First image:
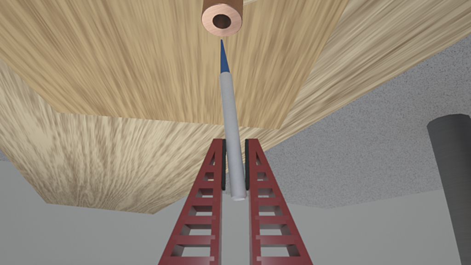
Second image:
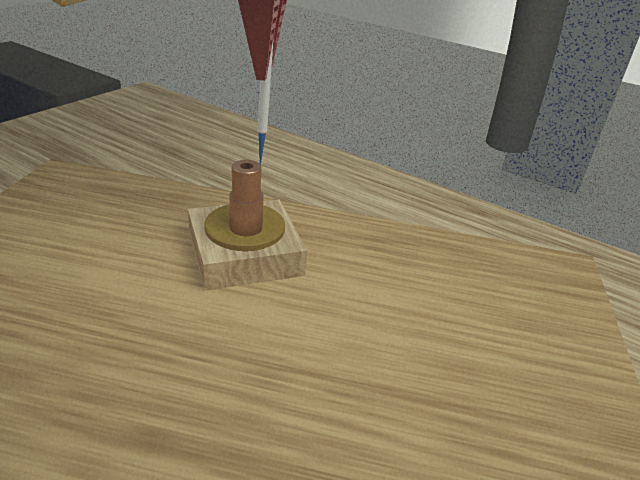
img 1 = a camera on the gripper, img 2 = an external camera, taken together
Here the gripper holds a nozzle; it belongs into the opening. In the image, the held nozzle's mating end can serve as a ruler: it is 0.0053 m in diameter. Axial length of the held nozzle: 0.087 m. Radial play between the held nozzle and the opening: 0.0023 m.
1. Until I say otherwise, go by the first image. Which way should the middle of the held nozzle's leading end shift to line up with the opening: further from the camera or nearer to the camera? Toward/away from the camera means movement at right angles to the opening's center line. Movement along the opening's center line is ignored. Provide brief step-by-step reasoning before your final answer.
The first image: tip at (221, 39), opening at (221, 21)
The second image: tip at (260, 164), opening at (246, 165)
Let g be the gap along the axis, d the offset away from the first image's camera, and s the offset to the right in the first image
s ≈ 0.7 mm
In the first image it looks 9.3 mm out along the axis: 0.68 g + 0.73 d = 9.3
In the second image it looks 1.3 mm out along the axis: 0.89 g - 0.15 d + 0.42 s = 1.3
Solving: g = 2.8 mm, d = 10.1 mm
So: Nearer

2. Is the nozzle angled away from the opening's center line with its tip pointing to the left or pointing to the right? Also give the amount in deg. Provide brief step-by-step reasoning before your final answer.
Tip at (221, 39)
50 mm back along its center line: (230, 120)
If it were straight, that would be at (214, 120)
The difference has a component of 15.7 px to the right
At about 2.11 px/mm, that's 15.7 / 2.11 = 7.4 mm
Its back end leans asin(7.4 / 50) = 9° that way, so its tip points to the left
So: Left, 9°

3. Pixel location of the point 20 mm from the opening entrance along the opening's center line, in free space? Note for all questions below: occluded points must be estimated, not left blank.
(219, 51)

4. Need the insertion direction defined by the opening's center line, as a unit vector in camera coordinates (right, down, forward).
[0.04, -0.91, 0.42]

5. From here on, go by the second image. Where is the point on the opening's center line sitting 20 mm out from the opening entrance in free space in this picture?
(246, 140)

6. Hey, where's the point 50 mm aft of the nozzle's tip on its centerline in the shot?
(264, 94)

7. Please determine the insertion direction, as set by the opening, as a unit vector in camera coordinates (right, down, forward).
[-0.08, 0.82, 0.56]

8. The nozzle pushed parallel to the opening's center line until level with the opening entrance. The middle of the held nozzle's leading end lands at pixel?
(260, 168)

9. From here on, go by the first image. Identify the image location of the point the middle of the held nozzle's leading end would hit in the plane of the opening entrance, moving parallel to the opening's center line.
(221, 35)
